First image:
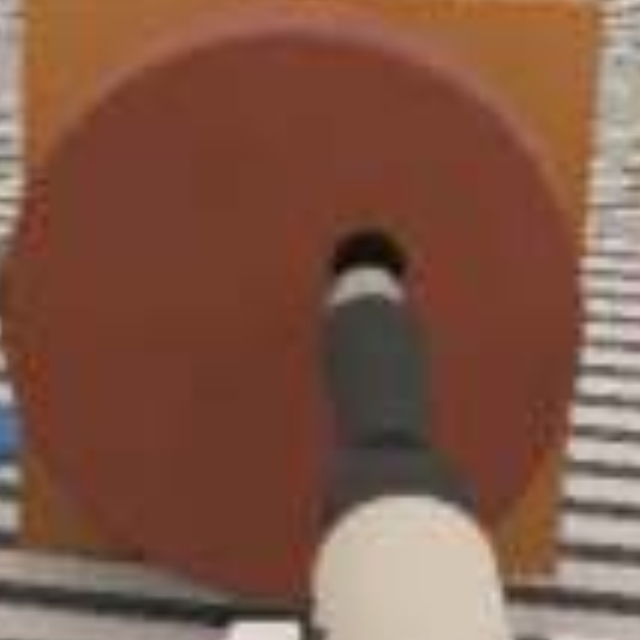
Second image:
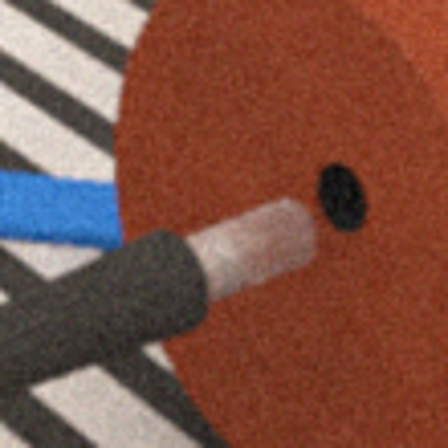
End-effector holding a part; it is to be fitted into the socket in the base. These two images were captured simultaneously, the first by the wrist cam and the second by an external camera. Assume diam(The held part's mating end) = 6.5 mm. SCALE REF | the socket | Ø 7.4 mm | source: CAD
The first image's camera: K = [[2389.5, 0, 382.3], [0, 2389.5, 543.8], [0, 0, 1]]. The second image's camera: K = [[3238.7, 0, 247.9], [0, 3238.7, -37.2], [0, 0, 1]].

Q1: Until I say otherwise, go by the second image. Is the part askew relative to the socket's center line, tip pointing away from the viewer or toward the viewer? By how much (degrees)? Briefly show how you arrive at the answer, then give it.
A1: Tip at (294, 231)
30 mm back along its center line: (60, 327)
If it were straight, that would be at (50, 314)
The difference has a component of 5.3 px toward the viewer
At about 6.17 px/mm, that's 5.3 / 6.17 = 0.9 mm
Its back end leans asin(0.9 / 30) = 2° that way, so its tip points away from the viewer
Final answer: 2° away

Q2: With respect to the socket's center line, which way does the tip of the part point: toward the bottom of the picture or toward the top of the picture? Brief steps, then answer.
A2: Tip at (294, 231)
30 mm back along its center line: (60, 327)
If it were straight, that would be at (50, 314)
The difference has a component of 15.8 px toward the bottom of the picture
At about 11.02 px/mm, that's 15.8 / 11.02 = 1.4 mm
Its back end leans asin(1.4 / 30) = 3° that way, so its tip points toward the top of the picture
Final answer: up

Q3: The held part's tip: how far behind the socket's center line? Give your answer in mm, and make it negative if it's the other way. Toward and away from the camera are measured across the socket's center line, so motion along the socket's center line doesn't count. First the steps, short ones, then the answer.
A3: The second image: tip at (294, 231), socket at (341, 198)
The first image: tip at (366, 300), socket at (367, 267)
Let g be the gap along the axis, d the offset away from the second image's camera, and s the offset downward in the second image
s ≈ 1.5 mm
In the second image it looks 5.4 mm out along the axis: 0.77 g + 0.64 d = 5.4
In the first image it looks 0.0 mm across the axis (right is positive): -0.86 d + 0.51 s = 0.0
Solving: g = 6.3 mm, d = 0.9 mm
Final answer: 0.9

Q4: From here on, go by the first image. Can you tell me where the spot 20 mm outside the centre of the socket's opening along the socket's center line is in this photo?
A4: (365, 317)

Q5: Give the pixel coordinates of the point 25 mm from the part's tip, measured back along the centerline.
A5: (377, 378)

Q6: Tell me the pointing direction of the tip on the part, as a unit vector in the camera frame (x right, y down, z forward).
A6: [-0.04, -0.36, 0.93]

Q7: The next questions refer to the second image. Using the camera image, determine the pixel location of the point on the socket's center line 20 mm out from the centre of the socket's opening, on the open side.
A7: (186, 250)

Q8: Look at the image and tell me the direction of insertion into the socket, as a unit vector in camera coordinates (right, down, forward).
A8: [0.75, -0.20, 0.63]

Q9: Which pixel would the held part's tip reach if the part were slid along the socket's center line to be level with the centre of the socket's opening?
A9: (341, 215)

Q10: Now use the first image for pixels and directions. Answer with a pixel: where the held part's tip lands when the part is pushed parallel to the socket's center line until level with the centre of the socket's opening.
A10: (367, 285)

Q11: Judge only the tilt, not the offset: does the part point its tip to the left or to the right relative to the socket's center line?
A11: left

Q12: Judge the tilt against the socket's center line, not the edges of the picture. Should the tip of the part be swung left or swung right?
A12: It should be swung right.
